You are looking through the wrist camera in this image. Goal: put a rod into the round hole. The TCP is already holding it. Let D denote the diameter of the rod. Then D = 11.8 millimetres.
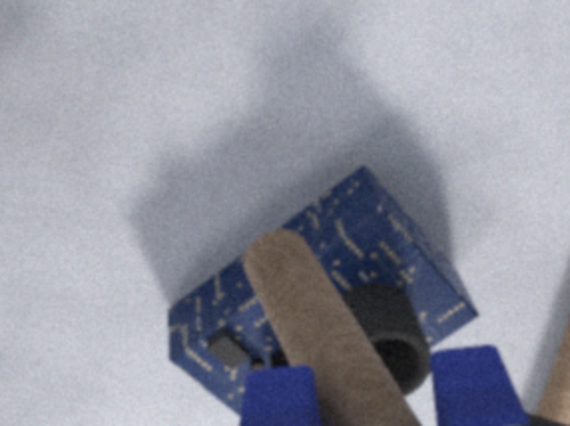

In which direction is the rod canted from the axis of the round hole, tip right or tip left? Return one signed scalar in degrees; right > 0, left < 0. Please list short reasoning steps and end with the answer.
Tip at (275, 256)
30 mm back along its center line: (335, 364)
If it were straight, that would be at (298, 373)
The difference has a component of 38.4 px right
At about 6.86 px/mm, that's 38.4 / 6.86 = 5.6 mm
Its rear end leans asin(5.6 / 30) = 11° that way, so its tip points left
Final answer: -11
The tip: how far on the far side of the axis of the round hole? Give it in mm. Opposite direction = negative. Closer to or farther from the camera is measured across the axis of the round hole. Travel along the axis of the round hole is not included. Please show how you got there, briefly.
Tip at (275, 256), round hole at (385, 369)
Gap along the axis ≈ 4.5 mm
Pushed straight in, it lands at (272, 242)
Its miss has a component of 152.2 px closer to the camera
Scale that way ≈ 4.06 px/mm
Offset = 152.2 / 4.06 = 37.5 mm
Final answer: -37.5
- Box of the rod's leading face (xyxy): [247, 231, 302, 280]
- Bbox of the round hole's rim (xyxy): [350, 341, 420, 395]
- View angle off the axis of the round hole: 44°
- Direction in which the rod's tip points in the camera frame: [-0.33, -0.44, 0.83]
